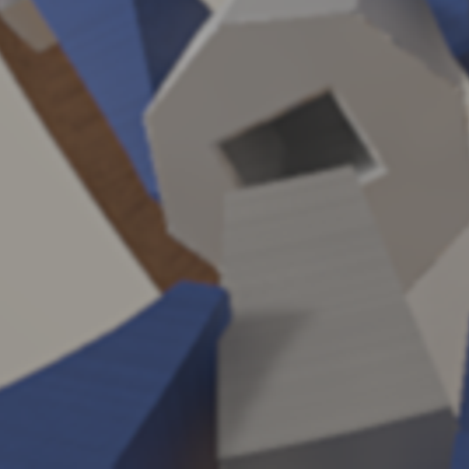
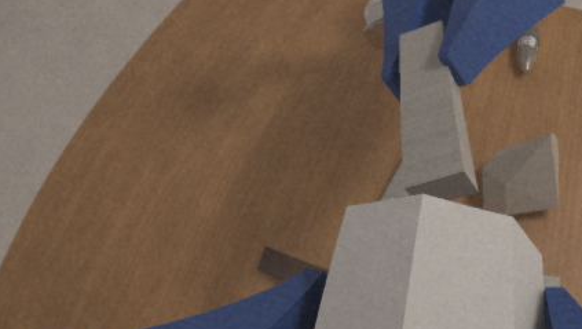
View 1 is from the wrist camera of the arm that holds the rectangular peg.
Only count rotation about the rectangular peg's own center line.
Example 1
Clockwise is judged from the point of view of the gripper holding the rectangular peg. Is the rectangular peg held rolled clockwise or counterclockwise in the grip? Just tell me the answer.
counterclockwise

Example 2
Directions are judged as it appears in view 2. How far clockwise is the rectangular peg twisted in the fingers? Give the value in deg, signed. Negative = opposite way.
15
